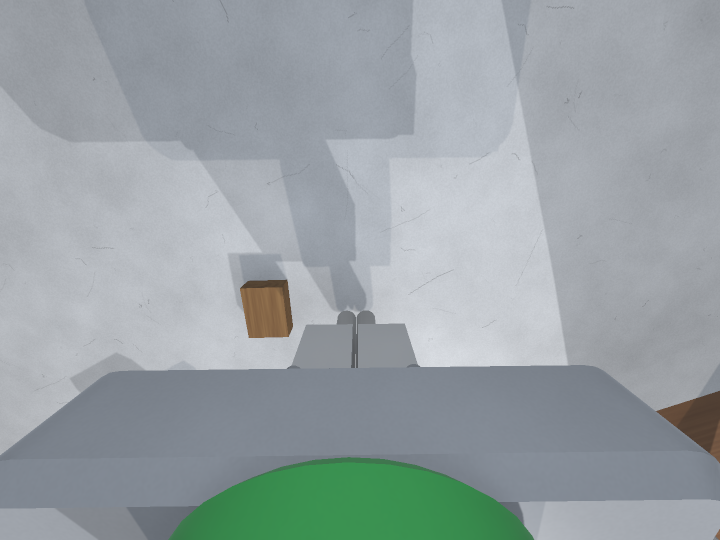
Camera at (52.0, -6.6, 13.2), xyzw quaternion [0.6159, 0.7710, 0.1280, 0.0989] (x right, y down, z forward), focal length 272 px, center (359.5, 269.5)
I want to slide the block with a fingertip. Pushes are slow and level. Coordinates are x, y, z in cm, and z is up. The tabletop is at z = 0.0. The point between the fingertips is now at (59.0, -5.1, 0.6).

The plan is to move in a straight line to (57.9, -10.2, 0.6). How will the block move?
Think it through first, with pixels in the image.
The push goes from (356, 321) to (261, 283).
In the image, it goes mostly left.
The center of mass is at (268, 308).
The push's line passes above the center of mass.
Pushing left, above the center of mass, turns it counterclockwise.
Answer: It slides, and turns counterclockwise by about 50° (seen from above).

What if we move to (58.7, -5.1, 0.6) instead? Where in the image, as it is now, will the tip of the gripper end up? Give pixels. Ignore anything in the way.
(357, 317)

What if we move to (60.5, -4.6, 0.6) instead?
(359, 347)
